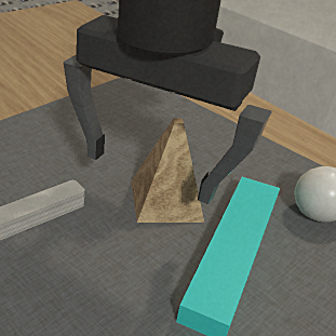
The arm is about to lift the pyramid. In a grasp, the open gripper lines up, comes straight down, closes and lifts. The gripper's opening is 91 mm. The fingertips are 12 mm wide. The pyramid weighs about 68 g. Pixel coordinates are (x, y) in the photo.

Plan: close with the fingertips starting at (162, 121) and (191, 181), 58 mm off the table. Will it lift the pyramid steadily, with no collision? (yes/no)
yes
